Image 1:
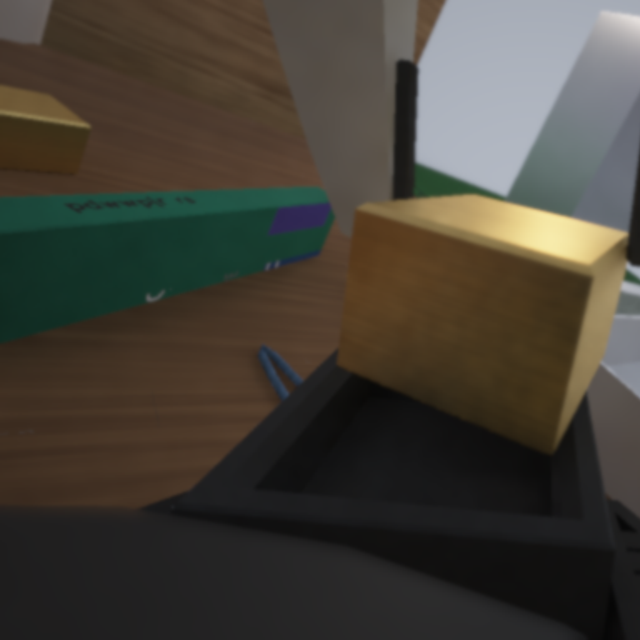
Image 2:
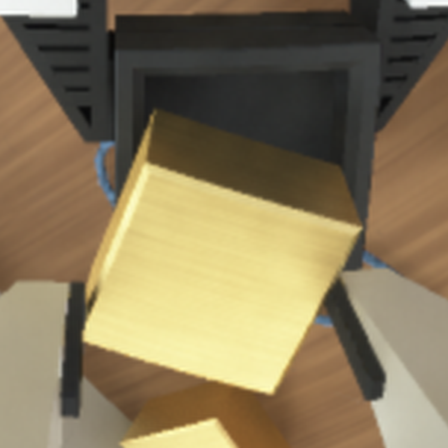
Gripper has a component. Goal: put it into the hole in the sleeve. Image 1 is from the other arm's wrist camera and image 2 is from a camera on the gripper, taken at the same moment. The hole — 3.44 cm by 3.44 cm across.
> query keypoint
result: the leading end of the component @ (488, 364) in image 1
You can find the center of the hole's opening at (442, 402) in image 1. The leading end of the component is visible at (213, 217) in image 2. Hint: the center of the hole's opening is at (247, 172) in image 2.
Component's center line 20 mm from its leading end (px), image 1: (511, 245)
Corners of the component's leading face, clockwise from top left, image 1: (346, 370), (453, 311), (596, 360), (545, 454)
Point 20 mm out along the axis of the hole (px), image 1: (449, 272)
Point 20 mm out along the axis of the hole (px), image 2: (267, 227)
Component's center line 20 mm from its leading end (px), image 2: (214, 278)
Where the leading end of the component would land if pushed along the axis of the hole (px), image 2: (211, 209)
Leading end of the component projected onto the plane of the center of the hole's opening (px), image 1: (486, 382)

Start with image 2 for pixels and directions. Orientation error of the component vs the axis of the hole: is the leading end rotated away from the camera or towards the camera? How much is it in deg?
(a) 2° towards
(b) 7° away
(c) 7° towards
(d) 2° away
d

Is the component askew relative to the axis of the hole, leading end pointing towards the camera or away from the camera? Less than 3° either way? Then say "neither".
neither

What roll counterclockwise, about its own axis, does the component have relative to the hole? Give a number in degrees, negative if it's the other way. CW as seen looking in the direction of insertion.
-19

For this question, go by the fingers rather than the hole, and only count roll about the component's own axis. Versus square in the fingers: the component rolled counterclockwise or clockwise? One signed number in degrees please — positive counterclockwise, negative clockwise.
-19

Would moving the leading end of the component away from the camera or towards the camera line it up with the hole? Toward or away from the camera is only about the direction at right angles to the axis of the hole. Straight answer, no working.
Towards

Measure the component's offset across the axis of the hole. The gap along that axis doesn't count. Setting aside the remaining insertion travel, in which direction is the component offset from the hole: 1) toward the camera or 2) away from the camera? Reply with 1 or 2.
2

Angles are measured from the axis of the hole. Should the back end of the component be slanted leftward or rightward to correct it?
It should be slanted rightward.

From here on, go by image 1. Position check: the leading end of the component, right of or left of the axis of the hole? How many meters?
Right, 0.0066 m

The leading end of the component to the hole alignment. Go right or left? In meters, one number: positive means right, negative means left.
-0.0066
